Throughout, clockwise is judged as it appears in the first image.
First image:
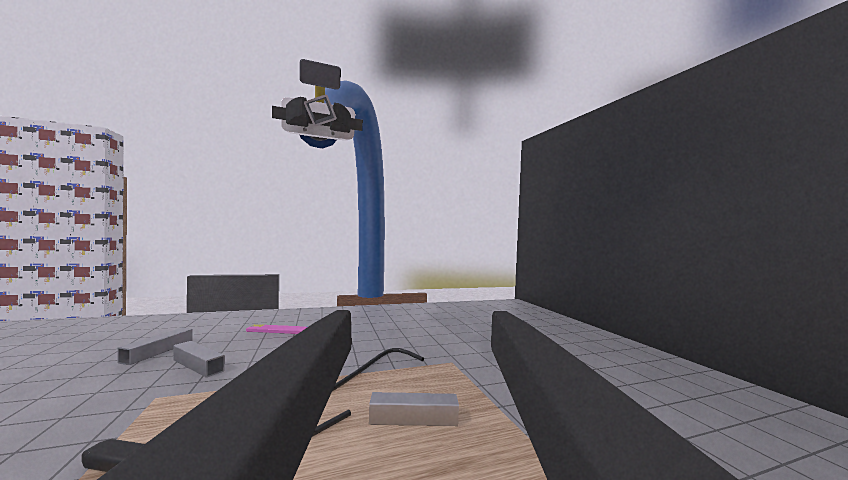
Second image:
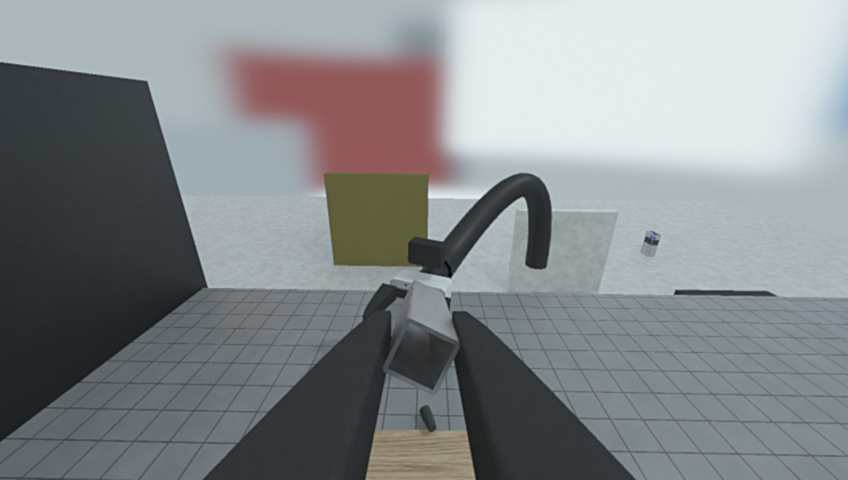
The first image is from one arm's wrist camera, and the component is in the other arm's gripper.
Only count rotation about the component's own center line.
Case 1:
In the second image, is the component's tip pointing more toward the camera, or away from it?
Away
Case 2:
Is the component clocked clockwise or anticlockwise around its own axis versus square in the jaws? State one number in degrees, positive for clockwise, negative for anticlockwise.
-26
